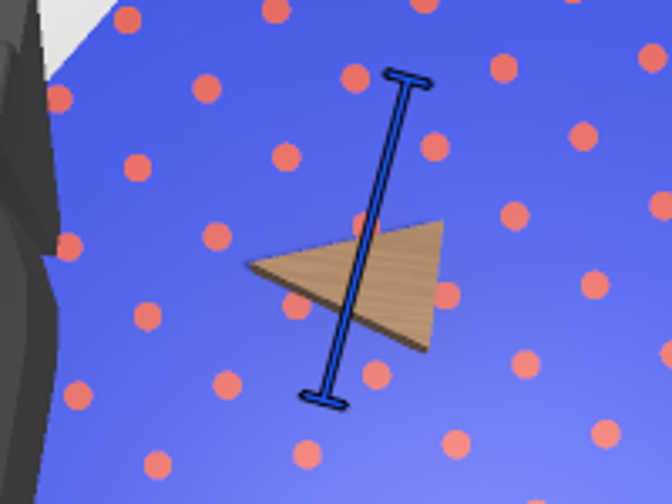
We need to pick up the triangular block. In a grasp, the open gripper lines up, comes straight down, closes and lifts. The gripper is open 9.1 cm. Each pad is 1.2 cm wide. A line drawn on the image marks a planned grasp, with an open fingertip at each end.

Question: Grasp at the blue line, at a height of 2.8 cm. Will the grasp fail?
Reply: Yes.
